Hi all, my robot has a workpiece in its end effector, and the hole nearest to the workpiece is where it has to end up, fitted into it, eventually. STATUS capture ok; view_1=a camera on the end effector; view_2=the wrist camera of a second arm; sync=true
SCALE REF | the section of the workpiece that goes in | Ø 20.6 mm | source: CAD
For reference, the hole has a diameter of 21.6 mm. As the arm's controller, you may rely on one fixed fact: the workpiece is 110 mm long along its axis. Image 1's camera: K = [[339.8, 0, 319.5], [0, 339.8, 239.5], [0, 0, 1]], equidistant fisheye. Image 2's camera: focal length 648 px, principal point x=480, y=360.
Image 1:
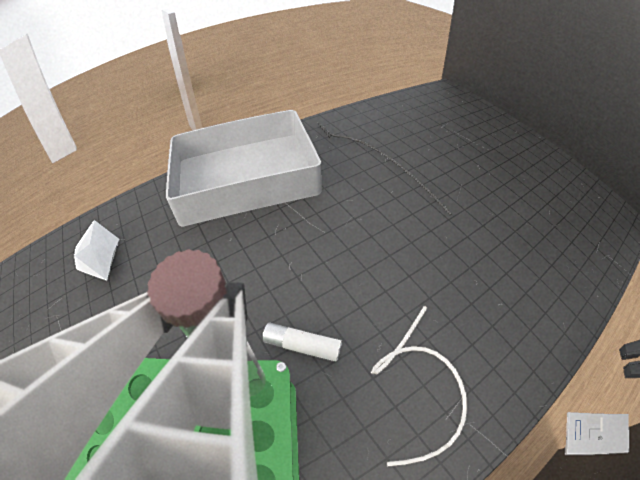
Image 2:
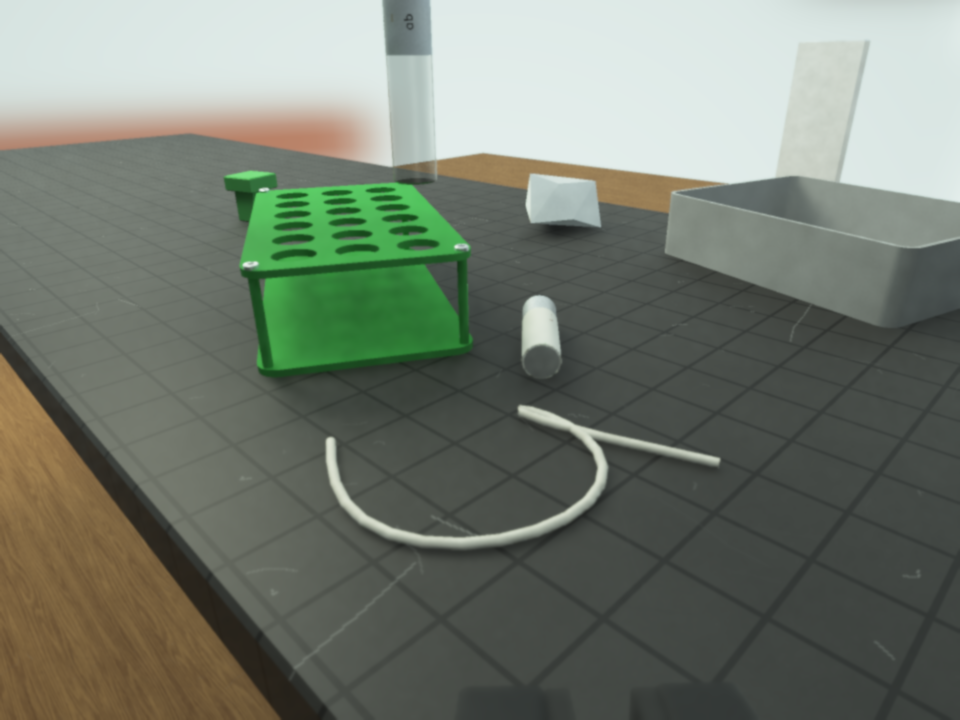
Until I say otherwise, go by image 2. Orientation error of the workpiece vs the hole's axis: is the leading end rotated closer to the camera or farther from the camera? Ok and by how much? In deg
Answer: 0.1 degrees farther
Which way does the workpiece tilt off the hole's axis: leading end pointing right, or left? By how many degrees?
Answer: 0.3 degrees left
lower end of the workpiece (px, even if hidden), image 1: x=249, y=380
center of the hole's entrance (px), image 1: x=258, y=393
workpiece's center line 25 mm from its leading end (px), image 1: x=239, y=367
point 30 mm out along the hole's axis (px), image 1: x=249, y=381
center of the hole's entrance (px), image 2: x=418, y=244
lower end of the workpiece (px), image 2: x=415, y=181
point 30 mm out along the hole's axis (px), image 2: x=414, y=182
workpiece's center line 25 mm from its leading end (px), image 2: x=412, y=125
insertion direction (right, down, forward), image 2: [0.01, 0.90, 0.43]
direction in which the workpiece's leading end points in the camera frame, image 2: [0.01, 0.90, 0.43]
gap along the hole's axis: 30.7 mm
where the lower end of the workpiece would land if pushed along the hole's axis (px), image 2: x=419, y=244
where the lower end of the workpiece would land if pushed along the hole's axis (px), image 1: x=258, y=392
